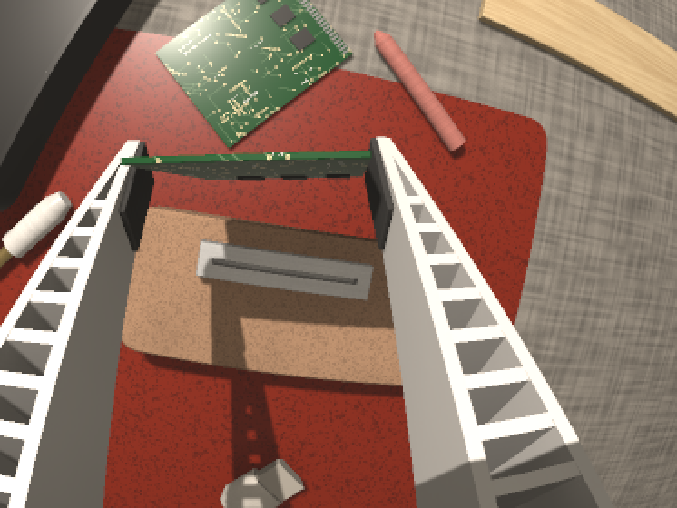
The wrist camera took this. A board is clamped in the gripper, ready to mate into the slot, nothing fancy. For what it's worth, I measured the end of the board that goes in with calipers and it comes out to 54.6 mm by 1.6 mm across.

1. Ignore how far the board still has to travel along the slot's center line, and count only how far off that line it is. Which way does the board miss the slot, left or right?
left
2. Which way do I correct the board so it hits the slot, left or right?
right
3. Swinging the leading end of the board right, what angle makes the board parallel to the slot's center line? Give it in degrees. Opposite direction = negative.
-11
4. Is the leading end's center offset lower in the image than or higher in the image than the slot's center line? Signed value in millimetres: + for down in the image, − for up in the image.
-36
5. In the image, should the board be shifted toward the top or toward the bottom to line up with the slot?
Toward the bottom
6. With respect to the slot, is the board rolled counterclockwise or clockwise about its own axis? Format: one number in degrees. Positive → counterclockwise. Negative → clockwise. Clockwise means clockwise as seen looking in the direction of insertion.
10
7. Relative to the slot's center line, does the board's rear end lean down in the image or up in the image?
Up
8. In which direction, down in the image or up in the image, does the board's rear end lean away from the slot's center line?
Up
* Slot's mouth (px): (285, 272)
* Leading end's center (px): (284, 176)
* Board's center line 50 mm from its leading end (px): (256, 164)
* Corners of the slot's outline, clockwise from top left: (212, 257), (357, 278), (356, 285), (211, 264)
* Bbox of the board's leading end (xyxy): [210, 172, 360, 179]
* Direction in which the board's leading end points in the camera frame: [0.12, 0.04, 0.99]
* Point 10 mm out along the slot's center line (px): (286, 277)
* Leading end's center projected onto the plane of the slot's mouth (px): (282, 177)
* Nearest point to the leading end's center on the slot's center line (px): (287, 277)
